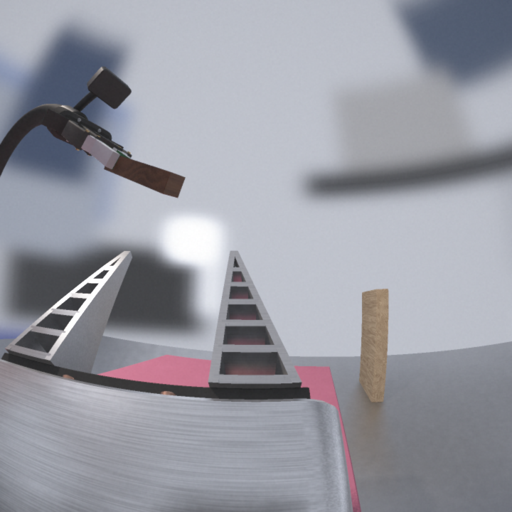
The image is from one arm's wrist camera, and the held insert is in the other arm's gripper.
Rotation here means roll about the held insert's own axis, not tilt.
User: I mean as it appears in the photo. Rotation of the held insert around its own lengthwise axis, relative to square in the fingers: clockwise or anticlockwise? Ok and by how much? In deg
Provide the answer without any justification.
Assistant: 6° anticlockwise

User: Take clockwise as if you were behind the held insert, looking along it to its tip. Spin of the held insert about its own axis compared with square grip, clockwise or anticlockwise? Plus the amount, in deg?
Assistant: 6° clockwise
